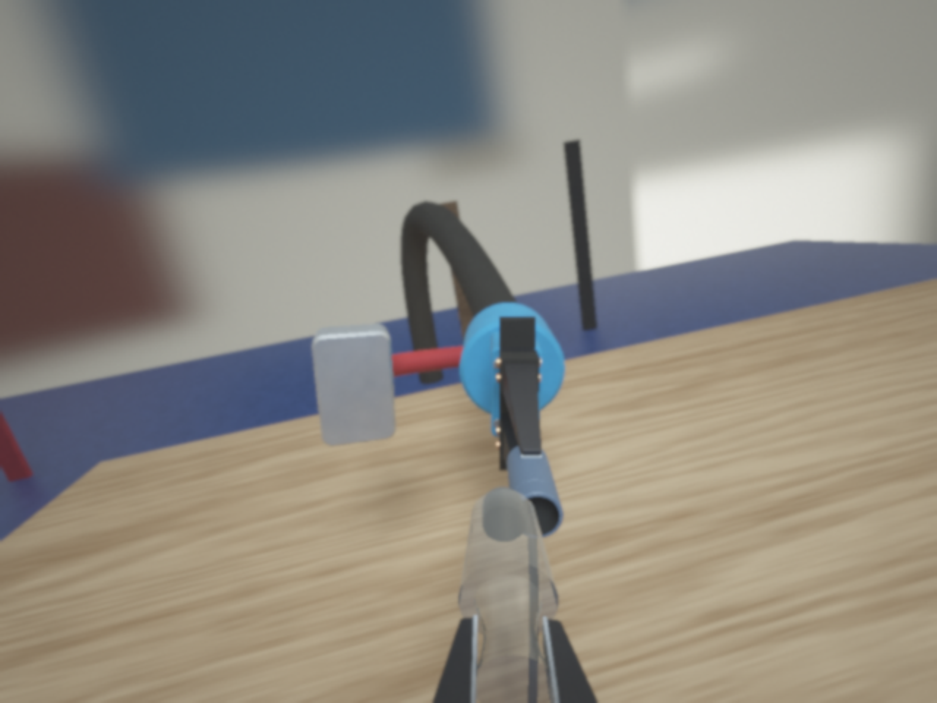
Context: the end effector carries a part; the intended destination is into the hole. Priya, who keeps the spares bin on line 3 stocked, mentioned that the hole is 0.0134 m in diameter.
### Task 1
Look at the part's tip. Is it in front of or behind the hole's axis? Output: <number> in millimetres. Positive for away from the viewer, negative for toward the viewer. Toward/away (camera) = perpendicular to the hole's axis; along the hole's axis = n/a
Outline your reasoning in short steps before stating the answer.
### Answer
Tip at (502, 503), hole at (537, 516)
Gap along the axis ≈ 0.6 mm
Pushed straight in, it lands at (502, 502)
Its miss has a component of 17.5 px toward the viewer
Scale that way ≈ 2.97 px/mm
Offset = 17.5 / 2.97 = 5.9 mm
=> -5.9
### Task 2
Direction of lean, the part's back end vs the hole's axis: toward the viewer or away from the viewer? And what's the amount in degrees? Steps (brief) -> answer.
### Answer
Tip at (502, 503)
50 mm back along its center line: (511, 667)
If it were straight, that would be at (511, 650)
The difference has a component of 17.9 px away from the viewer
At about 4.38 px/mm, that's 17.9 / 4.38 = 4.1 mm
Its back end leans asin(4.1 / 50) = 5° that way, so its tip points toward the viewer
=> away, 5°
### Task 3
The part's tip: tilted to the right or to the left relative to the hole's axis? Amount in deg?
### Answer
right, 1°
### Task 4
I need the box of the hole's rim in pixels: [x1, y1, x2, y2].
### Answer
[516, 496, 559, 535]
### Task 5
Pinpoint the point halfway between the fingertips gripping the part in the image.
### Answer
(509, 629)
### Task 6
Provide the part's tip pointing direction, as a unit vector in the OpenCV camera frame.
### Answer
[0.04, -0.27, 0.96]
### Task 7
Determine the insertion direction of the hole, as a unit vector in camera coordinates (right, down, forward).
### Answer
[0.04, -0.19, 0.98]
